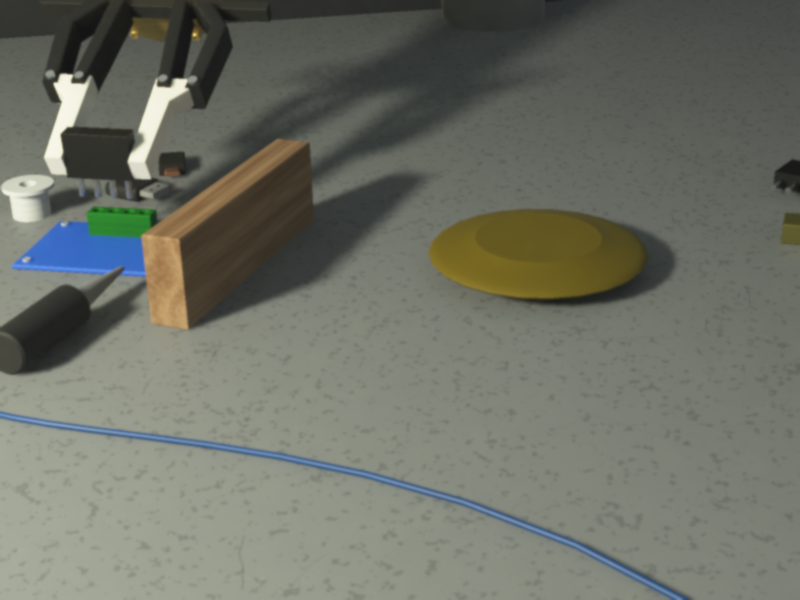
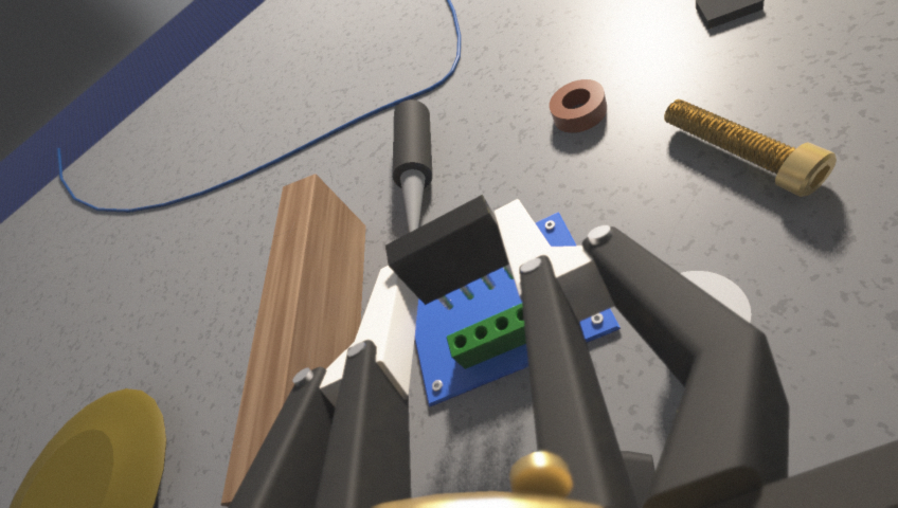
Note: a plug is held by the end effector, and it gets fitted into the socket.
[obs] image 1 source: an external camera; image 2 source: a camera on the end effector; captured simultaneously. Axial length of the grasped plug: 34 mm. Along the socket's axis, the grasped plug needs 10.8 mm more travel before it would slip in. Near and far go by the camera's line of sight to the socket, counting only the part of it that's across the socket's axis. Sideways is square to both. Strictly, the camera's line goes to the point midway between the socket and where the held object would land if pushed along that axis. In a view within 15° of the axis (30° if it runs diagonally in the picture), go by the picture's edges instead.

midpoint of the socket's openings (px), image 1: (121, 210)
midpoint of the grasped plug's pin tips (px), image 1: (106, 196)
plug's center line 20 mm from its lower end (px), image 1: (100, 158)
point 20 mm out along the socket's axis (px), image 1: (116, 172)
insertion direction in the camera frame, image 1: [0.02, 0.90, 0.43]
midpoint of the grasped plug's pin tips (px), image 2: (480, 291)
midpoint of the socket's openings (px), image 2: (490, 328)
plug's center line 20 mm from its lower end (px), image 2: (455, 257)
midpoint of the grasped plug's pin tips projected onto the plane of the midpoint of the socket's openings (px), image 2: (491, 304)
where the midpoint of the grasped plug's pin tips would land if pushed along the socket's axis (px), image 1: (109, 217)
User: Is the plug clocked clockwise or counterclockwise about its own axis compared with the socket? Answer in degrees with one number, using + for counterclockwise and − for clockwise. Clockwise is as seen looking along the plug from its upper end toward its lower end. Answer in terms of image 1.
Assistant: 1
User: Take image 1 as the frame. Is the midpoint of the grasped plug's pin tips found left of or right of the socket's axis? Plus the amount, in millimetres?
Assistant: 6.1 mm left
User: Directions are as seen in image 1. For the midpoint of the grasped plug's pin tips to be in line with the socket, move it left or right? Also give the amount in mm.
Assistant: 6.1 mm right
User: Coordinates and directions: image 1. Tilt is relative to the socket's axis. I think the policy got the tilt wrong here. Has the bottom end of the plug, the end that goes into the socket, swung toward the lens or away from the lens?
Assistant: away
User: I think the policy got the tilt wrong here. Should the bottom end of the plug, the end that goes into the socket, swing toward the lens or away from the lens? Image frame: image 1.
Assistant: toward
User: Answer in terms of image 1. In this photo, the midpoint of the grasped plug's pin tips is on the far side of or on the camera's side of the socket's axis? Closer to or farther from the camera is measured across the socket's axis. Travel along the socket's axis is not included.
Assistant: camera's side
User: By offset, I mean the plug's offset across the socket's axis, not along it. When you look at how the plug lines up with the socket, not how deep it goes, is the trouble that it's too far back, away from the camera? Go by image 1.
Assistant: No
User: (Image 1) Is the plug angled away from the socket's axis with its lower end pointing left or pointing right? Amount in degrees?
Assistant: 1° right
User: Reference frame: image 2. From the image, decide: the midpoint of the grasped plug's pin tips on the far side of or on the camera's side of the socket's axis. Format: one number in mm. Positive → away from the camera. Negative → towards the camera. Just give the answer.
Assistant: 7.2
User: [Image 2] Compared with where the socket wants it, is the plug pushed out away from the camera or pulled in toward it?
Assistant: Pushed out
